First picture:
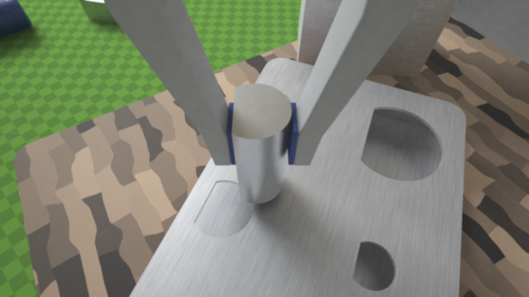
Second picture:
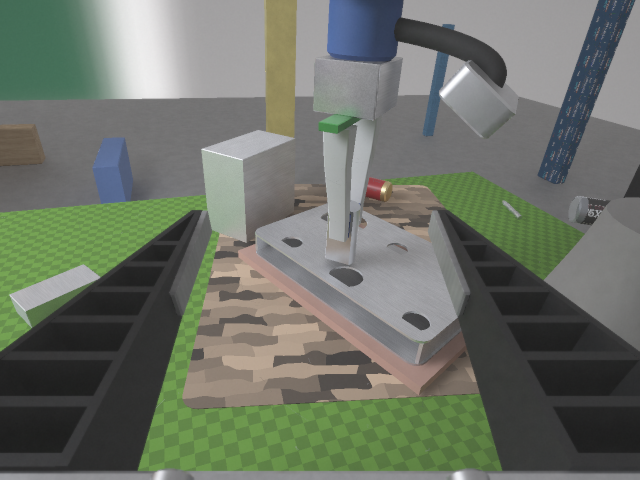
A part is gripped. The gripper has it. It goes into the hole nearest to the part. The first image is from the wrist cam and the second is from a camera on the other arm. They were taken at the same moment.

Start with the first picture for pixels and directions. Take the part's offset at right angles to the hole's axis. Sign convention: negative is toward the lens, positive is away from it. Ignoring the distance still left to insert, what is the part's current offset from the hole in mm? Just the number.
10.4
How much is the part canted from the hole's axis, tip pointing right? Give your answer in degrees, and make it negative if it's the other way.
0
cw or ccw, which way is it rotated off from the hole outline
ccw
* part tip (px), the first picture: (256, 178)
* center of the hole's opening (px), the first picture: (222, 207)
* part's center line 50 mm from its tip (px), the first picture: (254, 112)
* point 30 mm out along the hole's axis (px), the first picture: (215, 177)
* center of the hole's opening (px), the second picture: (346, 276)
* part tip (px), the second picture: (340, 257)
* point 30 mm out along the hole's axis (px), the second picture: (349, 246)
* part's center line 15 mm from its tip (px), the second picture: (341, 243)
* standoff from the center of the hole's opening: 5.6 mm
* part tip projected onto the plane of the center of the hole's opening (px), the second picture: (339, 262)
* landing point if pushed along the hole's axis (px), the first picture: (256, 183)
